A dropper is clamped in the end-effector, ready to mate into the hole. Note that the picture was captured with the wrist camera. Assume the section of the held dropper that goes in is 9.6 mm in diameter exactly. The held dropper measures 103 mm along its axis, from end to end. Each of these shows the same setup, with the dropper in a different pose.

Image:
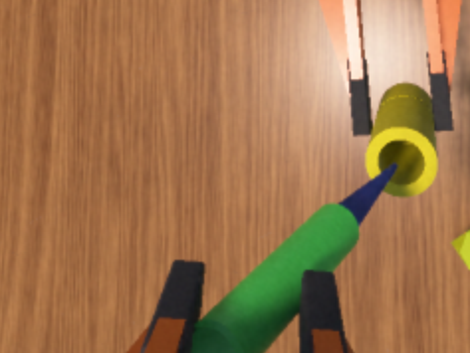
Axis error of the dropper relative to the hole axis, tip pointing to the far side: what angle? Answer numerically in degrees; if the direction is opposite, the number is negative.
-4
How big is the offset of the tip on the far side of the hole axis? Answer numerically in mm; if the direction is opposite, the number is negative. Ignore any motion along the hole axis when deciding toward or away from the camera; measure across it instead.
-3
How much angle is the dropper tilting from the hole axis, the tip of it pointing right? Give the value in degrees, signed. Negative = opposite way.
+17
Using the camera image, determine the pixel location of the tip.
[395, 165]
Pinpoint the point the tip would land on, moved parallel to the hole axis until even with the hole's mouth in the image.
[396, 154]

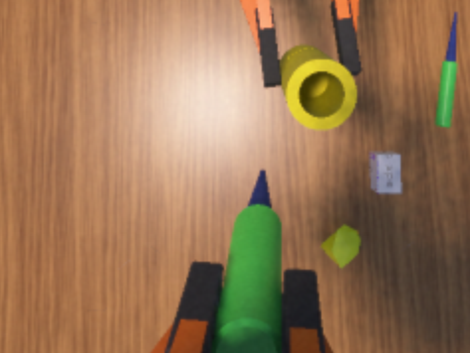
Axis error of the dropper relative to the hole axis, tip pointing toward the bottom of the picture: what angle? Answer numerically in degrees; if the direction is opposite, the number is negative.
-3
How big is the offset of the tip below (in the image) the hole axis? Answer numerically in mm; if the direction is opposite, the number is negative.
+27
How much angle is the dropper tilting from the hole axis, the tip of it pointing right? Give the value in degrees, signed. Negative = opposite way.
+3
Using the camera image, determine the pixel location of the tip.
[262, 171]
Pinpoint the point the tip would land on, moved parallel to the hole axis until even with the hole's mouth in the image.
[262, 171]
